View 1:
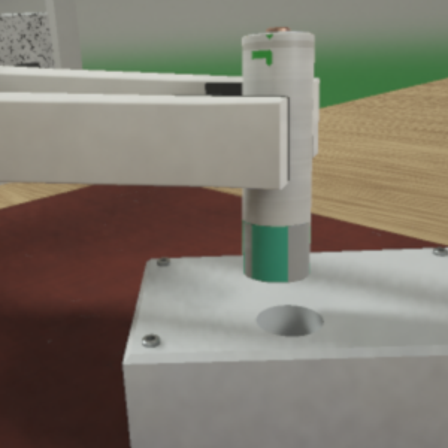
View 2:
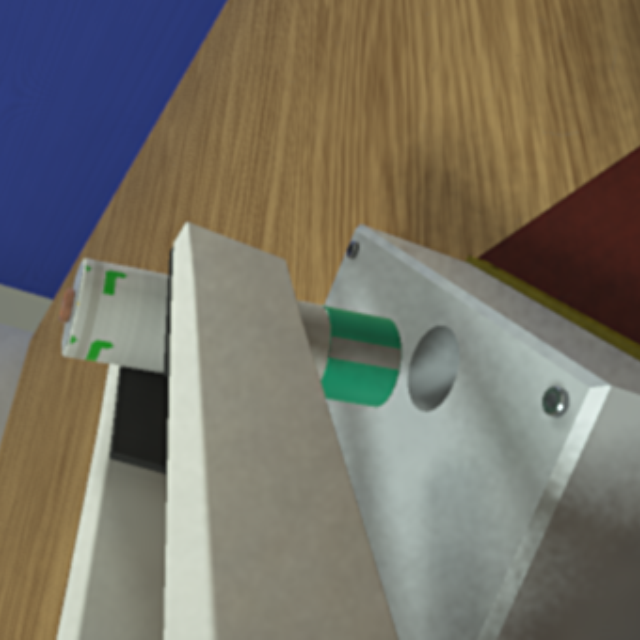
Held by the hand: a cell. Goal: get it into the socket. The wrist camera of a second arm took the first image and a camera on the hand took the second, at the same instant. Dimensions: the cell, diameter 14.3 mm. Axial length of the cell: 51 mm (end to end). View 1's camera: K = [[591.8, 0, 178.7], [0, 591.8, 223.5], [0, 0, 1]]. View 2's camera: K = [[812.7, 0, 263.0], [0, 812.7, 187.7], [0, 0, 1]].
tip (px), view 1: (276, 274)
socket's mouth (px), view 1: (289, 320)
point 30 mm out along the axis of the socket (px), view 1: (290, 190)
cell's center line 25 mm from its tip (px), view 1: (277, 159)
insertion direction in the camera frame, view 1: [0.06, 0.94, 0.32]
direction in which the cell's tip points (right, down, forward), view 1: [0.03, 0.98, 0.21]
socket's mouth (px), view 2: (432, 367)
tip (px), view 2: (382, 362)
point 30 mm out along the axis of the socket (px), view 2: (273, 317)
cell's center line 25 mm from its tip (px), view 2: (235, 335)
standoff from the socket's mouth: 10.8 mm
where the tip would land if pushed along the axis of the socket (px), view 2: (438, 379)
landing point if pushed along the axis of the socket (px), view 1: (276, 318)

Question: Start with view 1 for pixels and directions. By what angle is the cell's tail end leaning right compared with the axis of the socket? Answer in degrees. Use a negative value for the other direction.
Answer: 1

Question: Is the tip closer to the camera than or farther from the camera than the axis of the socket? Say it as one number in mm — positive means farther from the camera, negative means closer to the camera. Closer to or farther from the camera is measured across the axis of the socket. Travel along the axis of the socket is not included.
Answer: 0.5

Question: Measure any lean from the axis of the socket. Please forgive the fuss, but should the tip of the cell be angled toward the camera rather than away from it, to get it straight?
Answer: No

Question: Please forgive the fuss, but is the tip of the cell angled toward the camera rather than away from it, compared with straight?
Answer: Yes

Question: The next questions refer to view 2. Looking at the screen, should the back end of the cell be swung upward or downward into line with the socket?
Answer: upward

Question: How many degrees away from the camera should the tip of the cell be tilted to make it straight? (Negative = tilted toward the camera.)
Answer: 3°
